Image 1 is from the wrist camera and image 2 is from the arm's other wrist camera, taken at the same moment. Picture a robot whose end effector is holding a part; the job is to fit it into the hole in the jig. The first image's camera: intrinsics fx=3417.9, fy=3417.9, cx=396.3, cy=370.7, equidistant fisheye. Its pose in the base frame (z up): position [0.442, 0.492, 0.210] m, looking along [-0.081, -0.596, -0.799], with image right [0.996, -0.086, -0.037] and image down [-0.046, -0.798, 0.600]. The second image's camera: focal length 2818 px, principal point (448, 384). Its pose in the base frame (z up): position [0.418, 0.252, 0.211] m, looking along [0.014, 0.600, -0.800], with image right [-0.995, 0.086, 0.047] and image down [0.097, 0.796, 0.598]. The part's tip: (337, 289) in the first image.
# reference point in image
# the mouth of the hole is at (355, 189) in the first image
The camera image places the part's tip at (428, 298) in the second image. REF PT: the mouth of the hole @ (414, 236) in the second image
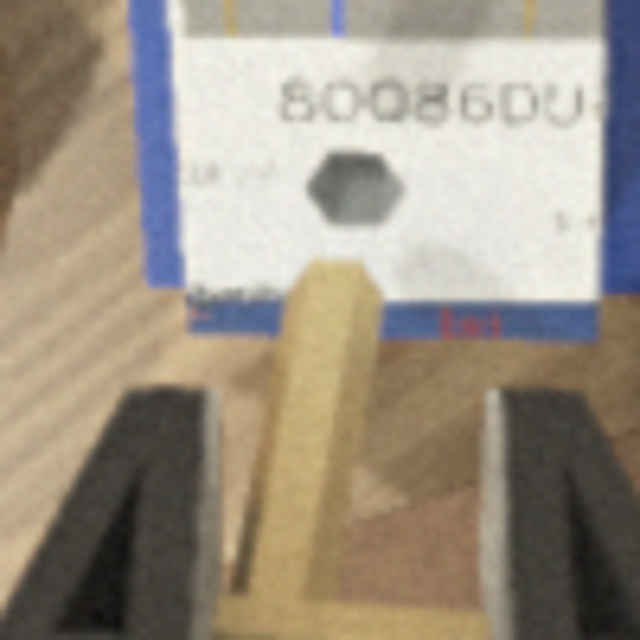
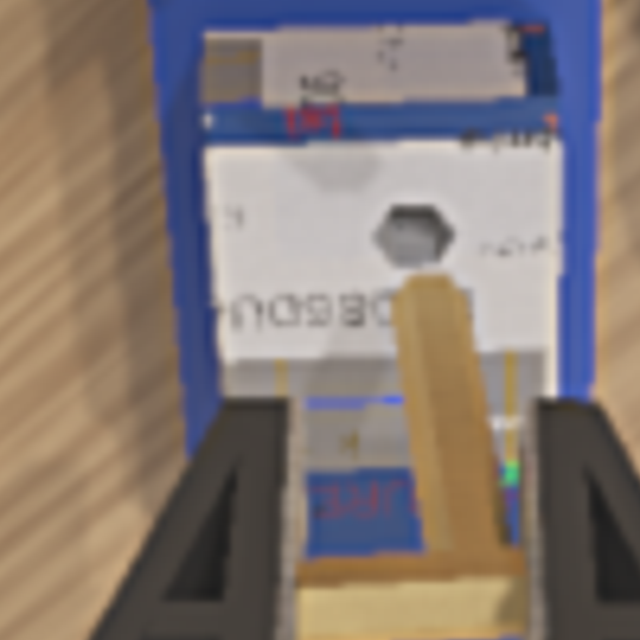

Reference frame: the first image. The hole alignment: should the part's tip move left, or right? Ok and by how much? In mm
0.6 mm right
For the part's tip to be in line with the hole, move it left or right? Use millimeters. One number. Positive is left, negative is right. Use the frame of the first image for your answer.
-0.6
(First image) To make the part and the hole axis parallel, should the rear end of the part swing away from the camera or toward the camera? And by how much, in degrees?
0.3° toward
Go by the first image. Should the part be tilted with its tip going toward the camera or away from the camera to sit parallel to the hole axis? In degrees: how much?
0.3° away
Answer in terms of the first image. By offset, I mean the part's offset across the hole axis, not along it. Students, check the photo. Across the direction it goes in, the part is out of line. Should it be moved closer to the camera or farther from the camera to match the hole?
Closer
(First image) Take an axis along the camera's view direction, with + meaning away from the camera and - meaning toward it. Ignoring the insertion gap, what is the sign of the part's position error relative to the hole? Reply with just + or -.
+
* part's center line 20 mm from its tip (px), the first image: (299, 495)
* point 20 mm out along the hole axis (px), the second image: (424, 393)
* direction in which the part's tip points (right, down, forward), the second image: [-0.10, -0.59, 0.80]
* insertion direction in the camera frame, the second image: [-0.05, -0.60, 0.80]
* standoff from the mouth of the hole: 9.6 mm
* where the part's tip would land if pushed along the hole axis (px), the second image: (422, 226)
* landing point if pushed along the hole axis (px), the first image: (344, 201)
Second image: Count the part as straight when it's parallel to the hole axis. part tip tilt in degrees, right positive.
-3.1
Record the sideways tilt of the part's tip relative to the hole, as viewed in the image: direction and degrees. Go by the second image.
Left, 3.1°
